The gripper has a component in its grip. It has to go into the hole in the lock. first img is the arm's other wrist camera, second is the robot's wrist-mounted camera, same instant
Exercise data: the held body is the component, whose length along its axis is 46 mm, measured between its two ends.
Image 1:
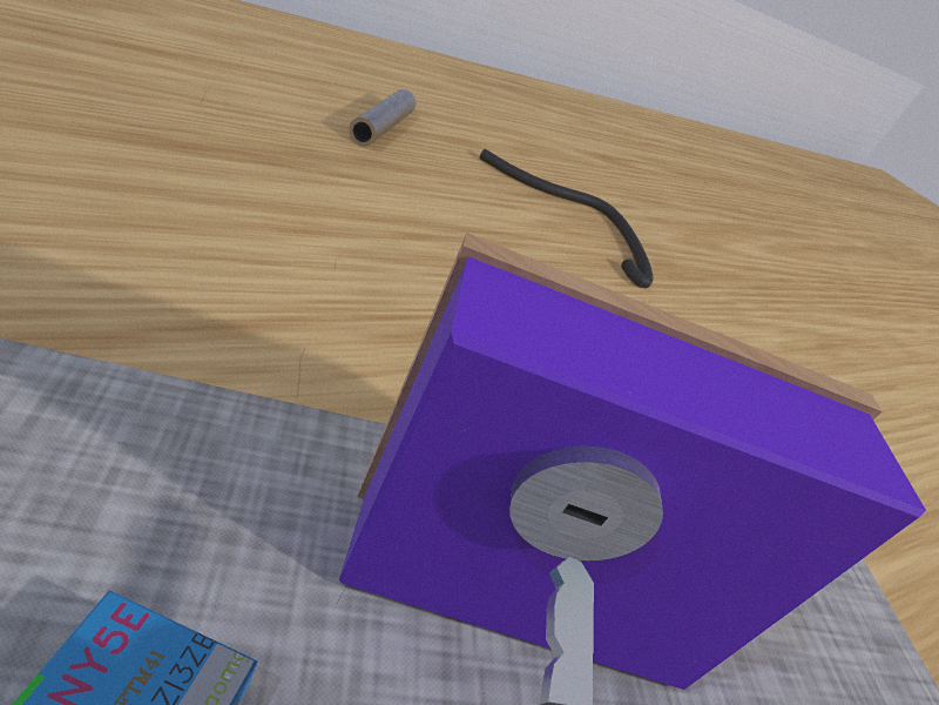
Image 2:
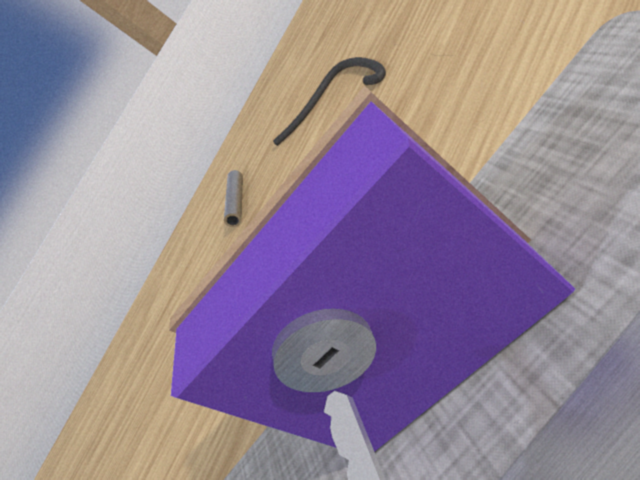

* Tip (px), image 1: x=571, y=561
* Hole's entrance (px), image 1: x=585, y=514
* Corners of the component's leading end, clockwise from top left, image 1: x=561, y=562, x=569, y=556, x=581, y=561, x=572, y=567
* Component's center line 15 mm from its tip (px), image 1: x=567, y=647
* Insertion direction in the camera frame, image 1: [0.11, -0.60, 0.80]
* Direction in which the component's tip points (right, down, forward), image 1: [0.15, -0.68, 0.71]
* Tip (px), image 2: x=334, y=395
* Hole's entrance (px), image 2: x=325, y=357
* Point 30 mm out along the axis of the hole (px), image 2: x=355, y=463
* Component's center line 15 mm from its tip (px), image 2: x=354, y=450
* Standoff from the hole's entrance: 10.0 mm
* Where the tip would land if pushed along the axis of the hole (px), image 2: x=325, y=365
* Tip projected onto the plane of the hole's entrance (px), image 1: x=570, y=517

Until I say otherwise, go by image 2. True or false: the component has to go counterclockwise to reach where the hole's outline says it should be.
True.

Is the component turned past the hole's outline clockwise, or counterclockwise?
clockwise

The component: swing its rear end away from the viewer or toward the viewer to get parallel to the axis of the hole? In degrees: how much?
5.7° toward

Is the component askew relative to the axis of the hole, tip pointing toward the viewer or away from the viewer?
Toward

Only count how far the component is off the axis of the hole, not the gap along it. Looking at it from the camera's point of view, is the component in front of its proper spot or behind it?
behind

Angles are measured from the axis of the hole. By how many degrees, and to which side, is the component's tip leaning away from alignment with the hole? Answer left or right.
4.5 degrees, left

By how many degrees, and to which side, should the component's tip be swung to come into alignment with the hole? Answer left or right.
4.5 degrees, right

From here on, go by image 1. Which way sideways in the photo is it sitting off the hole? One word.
left

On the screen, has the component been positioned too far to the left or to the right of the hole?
It has been positioned too far to the left.
